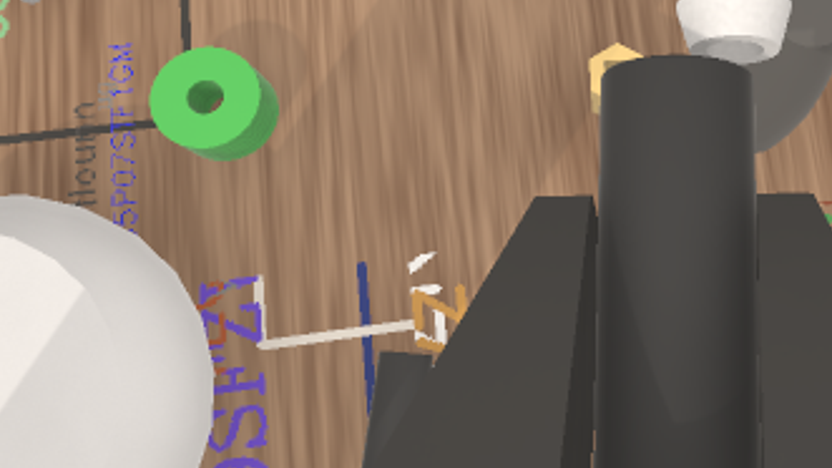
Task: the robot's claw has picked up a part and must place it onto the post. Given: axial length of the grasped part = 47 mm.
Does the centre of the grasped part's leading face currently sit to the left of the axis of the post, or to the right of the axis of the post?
Left
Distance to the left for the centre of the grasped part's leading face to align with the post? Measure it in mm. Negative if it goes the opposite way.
-7
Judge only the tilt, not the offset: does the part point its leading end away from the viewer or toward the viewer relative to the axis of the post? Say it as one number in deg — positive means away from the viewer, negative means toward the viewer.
0
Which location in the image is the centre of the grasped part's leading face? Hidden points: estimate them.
[677, 78]
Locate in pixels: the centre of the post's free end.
[734, 50]
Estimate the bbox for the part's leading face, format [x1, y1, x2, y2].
[600, 53, 753, 99]
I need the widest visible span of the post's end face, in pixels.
91
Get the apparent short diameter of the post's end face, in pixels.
29
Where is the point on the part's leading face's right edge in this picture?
[753, 77]
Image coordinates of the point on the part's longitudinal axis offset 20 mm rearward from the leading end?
[677, 254]
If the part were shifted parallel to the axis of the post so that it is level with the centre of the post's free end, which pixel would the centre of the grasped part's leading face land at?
[677, 53]
